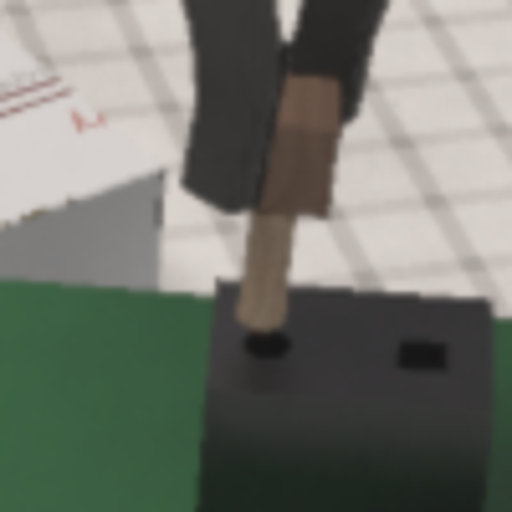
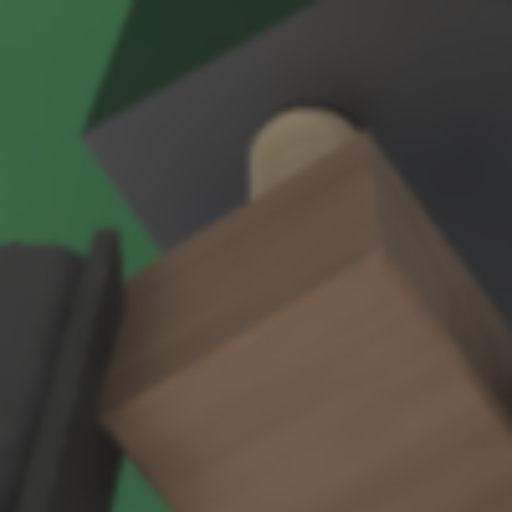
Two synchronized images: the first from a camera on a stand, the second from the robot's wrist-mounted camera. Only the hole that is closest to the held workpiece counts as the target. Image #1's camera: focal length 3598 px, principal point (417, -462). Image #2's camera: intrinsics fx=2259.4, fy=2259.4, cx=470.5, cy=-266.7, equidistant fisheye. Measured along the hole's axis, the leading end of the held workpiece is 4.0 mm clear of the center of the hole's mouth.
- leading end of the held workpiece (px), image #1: (260, 321)
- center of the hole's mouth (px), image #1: (266, 344)
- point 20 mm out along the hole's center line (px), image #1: (275, 245)
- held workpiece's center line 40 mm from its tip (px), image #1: (285, 111)
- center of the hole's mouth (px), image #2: (312, 156)
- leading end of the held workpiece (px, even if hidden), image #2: (308, 157)
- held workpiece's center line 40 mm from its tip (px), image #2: (333, 441)
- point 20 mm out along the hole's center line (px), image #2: (296, 279)
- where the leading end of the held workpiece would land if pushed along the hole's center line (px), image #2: (310, 135)
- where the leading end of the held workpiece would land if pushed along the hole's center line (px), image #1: (258, 340)

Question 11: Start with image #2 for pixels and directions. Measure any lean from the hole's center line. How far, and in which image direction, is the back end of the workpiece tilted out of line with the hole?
5° to the right

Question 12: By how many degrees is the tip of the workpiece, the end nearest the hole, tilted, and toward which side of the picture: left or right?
5° to the left

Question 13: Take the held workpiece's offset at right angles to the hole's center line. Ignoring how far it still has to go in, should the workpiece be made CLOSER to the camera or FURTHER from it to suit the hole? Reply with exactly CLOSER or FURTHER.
FURTHER

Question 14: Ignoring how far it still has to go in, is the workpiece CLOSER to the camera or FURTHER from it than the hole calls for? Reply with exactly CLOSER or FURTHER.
CLOSER

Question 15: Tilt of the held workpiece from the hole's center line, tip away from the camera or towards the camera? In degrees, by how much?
away, 1°

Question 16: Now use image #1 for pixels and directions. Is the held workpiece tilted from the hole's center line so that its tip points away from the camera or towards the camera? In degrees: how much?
towards, 4°

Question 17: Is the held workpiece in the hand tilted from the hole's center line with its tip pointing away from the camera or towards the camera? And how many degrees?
towards, 4°

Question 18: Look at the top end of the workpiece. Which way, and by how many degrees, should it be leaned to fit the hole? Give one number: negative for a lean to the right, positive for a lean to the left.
+2°

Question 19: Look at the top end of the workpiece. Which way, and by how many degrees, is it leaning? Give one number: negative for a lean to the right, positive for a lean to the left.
-2°
